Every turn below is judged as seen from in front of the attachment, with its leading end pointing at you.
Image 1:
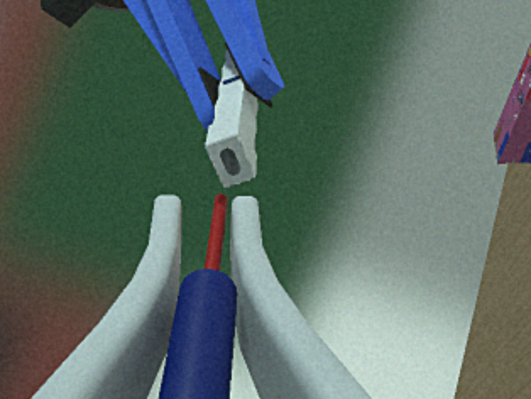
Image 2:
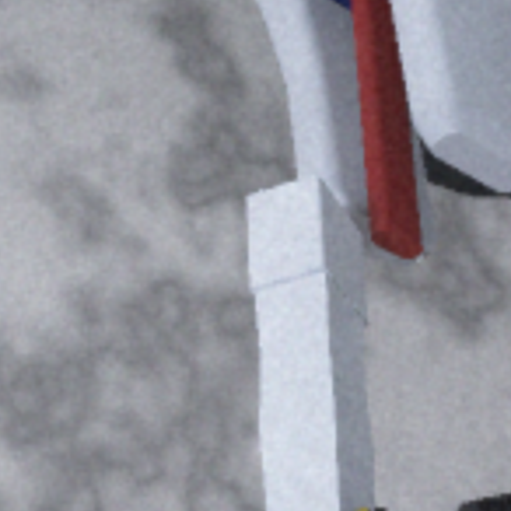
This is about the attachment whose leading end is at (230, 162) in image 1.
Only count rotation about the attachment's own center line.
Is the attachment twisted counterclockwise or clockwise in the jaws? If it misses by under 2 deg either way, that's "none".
Clockwise
